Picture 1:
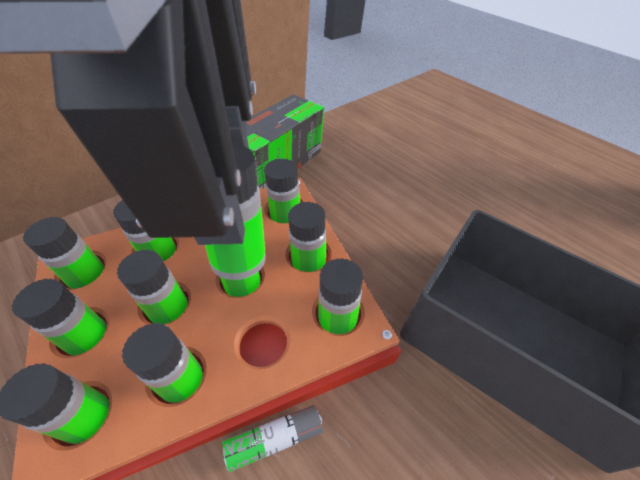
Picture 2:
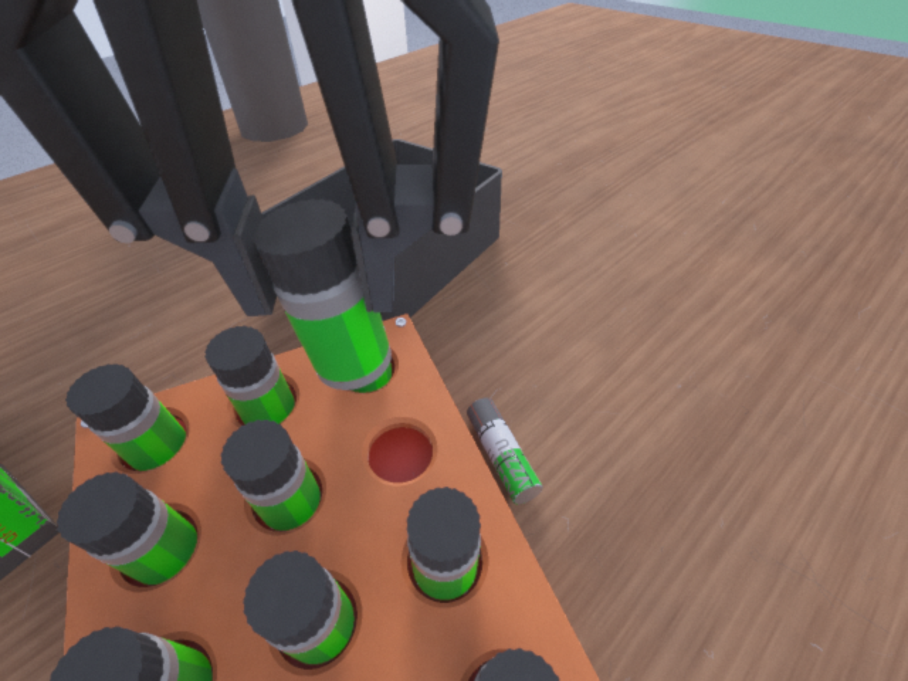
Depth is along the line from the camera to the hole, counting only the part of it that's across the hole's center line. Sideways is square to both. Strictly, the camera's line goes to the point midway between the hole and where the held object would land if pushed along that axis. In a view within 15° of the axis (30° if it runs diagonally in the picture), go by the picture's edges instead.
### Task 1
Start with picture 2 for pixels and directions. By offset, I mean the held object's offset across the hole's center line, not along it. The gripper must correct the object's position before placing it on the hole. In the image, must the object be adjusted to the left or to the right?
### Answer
To the right
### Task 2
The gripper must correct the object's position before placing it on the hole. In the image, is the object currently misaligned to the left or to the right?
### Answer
To the left
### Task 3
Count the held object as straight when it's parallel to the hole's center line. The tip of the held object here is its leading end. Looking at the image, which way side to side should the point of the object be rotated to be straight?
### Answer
Left
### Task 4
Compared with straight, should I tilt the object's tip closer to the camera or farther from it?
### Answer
Farther from the camera.
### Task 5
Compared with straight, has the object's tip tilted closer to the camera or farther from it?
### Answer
Closer to the camera.
